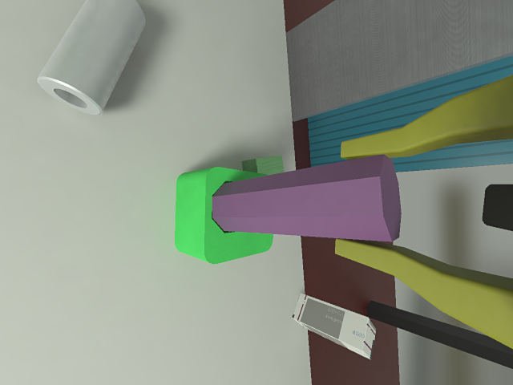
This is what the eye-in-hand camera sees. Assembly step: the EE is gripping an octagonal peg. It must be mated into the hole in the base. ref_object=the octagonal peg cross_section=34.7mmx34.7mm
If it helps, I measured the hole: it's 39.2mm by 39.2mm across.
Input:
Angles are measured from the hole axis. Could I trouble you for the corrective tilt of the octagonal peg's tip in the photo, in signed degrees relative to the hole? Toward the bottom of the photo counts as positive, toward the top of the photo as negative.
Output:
-4°
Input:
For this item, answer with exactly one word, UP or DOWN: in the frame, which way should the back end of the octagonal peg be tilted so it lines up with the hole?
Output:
DOWN
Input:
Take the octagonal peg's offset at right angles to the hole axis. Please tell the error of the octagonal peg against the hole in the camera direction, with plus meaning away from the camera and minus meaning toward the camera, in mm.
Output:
-3.0 mm
